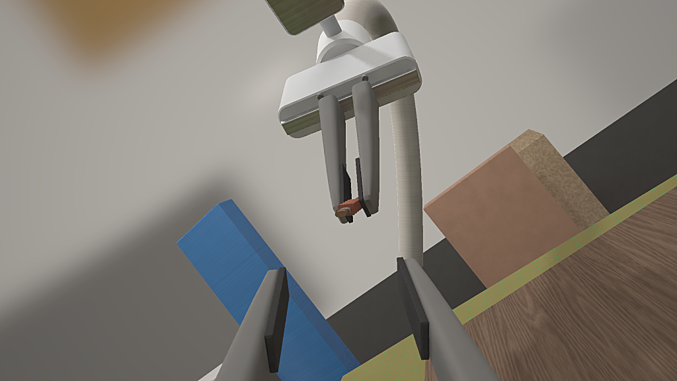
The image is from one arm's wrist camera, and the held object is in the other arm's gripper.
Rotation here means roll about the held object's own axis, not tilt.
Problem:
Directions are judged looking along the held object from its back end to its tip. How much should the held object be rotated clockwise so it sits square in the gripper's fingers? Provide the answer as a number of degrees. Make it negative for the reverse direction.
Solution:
11

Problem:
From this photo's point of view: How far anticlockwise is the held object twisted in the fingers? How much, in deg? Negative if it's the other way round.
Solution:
-11
